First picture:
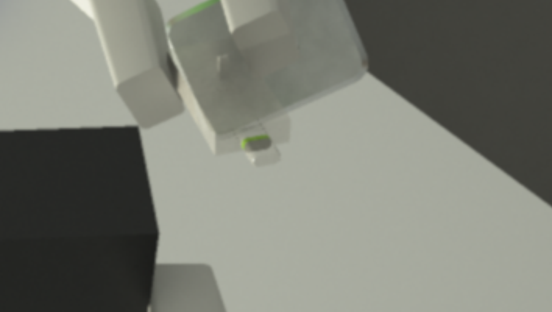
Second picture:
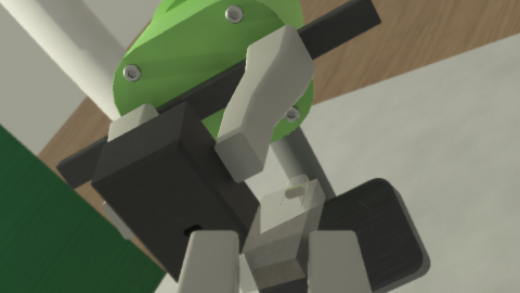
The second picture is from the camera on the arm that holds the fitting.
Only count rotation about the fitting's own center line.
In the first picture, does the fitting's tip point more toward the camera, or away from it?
toward
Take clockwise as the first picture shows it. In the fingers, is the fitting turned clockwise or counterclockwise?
clockwise
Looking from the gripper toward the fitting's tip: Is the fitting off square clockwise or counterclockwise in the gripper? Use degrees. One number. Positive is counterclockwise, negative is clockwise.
25
